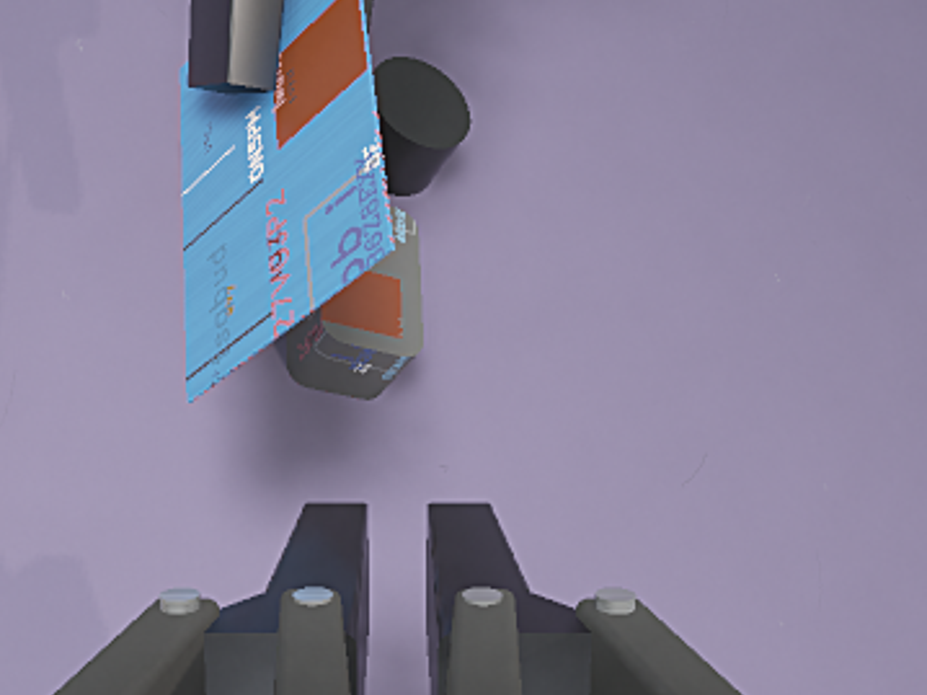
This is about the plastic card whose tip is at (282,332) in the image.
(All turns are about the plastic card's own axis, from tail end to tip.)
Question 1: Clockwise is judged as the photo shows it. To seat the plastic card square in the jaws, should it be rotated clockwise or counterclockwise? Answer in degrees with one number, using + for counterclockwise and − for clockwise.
17.0

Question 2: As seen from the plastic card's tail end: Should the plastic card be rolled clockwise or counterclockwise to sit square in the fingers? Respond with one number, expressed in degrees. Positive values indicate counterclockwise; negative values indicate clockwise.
-17.0
